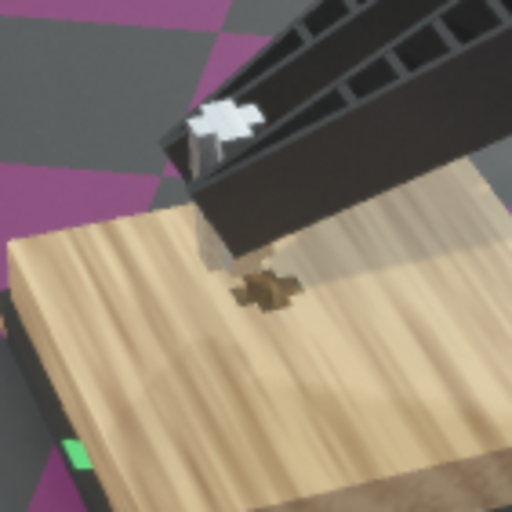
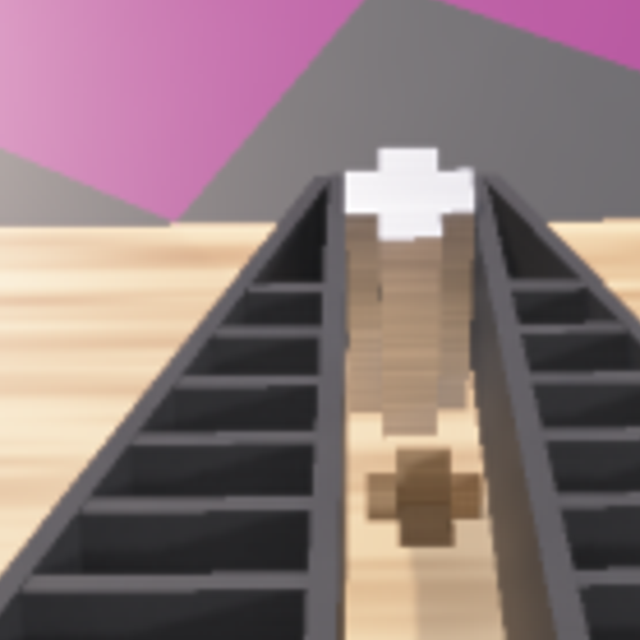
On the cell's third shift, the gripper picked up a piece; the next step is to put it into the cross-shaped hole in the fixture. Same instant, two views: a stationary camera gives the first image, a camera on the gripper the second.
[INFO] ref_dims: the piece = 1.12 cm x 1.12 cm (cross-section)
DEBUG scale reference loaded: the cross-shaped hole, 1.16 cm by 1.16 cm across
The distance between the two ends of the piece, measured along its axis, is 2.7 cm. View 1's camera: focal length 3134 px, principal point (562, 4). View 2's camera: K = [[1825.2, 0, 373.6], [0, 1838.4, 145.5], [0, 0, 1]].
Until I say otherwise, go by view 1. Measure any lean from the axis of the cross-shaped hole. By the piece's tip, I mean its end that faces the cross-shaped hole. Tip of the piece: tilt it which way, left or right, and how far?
2° to the left
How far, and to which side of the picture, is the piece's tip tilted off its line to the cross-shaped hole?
2° to the right
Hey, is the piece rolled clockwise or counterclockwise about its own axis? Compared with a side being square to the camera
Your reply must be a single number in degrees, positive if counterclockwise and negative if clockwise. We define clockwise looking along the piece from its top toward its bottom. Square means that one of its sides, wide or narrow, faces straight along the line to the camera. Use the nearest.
+16
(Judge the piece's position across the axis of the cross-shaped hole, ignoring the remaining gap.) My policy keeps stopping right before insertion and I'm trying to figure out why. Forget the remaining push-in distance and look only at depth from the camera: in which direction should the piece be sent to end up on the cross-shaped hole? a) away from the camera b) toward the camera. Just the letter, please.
a
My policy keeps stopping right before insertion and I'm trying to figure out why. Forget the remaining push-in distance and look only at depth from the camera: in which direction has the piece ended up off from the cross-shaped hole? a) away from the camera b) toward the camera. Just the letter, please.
b
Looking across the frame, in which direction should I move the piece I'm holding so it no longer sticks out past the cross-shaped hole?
To the right.
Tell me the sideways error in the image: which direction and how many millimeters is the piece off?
Left, 5.0 mm
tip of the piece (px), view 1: (236, 256)
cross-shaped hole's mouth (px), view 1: (267, 290)
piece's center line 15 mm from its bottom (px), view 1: (230, 180)
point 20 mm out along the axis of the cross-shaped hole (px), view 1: (265, 190)
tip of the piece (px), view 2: (408, 390)
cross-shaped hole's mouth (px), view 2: (425, 496)
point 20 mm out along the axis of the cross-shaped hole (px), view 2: (428, 370)
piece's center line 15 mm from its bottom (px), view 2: (408, 284)
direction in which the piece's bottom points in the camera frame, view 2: [0.01, 0.74, 0.68]
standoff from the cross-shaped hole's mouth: 9.5 mm
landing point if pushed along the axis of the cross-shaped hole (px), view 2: (407, 448)
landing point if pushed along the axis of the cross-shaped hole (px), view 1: (237, 303)
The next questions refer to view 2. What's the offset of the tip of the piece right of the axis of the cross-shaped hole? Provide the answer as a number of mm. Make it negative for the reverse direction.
-1.8
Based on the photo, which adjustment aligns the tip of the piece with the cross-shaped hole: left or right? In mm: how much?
1.8 mm right
